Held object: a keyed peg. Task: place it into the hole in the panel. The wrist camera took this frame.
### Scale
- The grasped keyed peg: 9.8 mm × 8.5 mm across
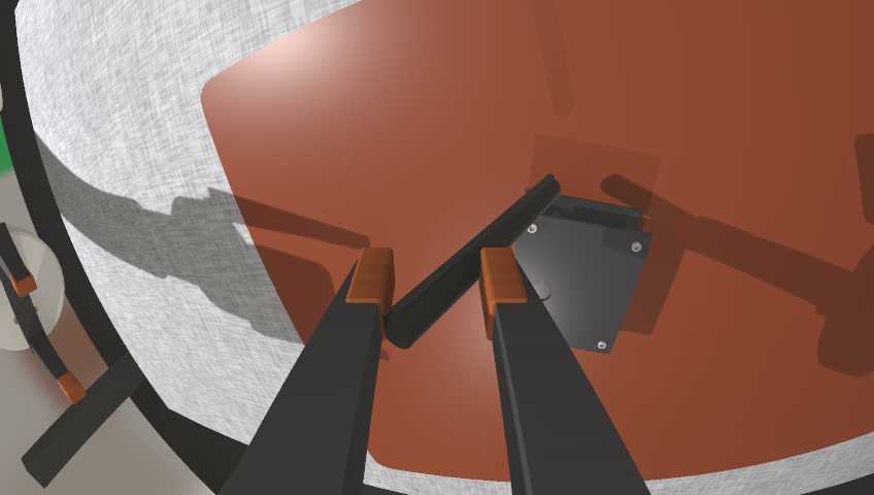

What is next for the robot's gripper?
Swing the keyed peg's back end 19° right and 2° to the near side, pivoting on its leading end. Move the keyed peg 0.047 m to the far side. Then slide it straight in.

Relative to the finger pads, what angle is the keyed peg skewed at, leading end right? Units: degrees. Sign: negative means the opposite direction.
35

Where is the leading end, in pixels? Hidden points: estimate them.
(550,188)

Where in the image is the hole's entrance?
(540,292)

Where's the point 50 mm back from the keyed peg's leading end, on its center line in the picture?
(484,250)

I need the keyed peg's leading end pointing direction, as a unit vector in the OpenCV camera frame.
[0.57, -0.44, 0.69]

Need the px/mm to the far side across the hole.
2.0

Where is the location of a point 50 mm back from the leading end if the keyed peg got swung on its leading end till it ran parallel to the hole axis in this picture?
(544,255)

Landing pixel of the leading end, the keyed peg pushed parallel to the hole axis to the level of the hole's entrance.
(550,187)

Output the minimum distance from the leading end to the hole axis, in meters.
0.047 m
